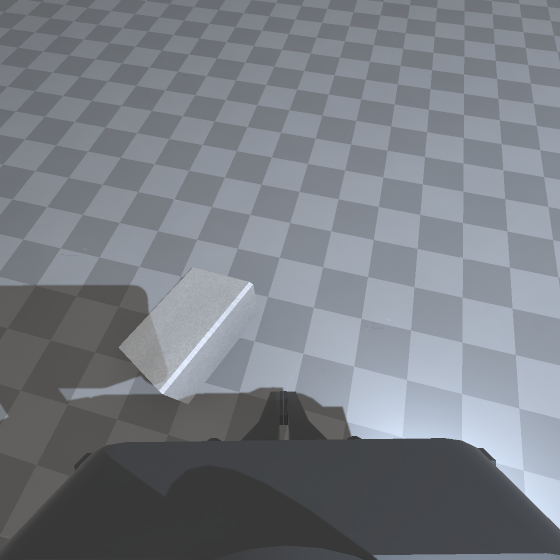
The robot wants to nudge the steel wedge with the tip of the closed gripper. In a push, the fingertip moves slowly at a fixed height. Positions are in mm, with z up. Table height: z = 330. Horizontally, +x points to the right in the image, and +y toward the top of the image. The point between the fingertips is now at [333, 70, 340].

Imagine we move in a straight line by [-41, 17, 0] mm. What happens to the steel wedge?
It slides, and turns clockwise by about 20° (seen from above).

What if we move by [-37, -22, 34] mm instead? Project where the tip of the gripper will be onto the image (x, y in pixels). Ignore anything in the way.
[157, 461]
